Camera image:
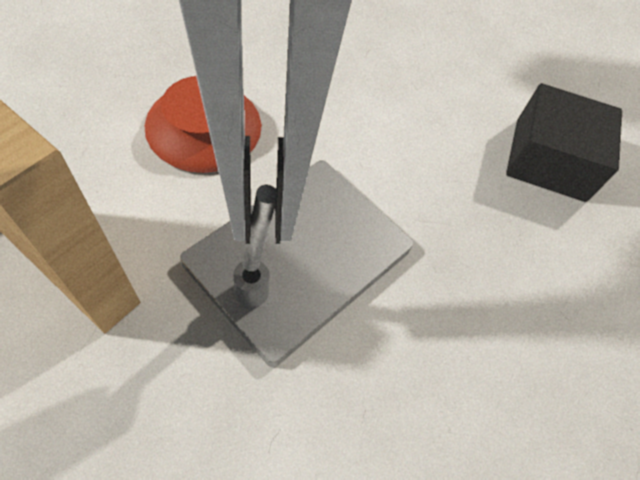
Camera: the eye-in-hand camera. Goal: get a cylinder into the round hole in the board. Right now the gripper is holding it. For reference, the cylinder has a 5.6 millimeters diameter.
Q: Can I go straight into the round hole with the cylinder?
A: Not yet. Tilt the cylinder's tail end 6° to the left and 5° away from the viewer, pivoting on its tip. Shift the cylinder 1.4 mm toward the viewer. Then guide it straight in.
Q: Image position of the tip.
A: [251, 263]
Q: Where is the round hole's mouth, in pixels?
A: [251, 275]
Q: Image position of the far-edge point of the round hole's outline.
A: [251, 266]
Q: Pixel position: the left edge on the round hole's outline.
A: [241, 275]
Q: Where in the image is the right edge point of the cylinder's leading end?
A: [259, 263]
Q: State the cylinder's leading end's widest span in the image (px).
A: 17
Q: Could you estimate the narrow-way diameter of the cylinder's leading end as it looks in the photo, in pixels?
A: 16
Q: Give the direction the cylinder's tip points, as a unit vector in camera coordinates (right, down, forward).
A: [-0.21, 0.42, 0.89]
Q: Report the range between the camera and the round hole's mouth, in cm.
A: 17.3 cm
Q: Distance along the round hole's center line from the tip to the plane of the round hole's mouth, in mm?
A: 6.0 mm
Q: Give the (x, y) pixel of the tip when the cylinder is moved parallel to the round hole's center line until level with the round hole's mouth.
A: [251, 271]
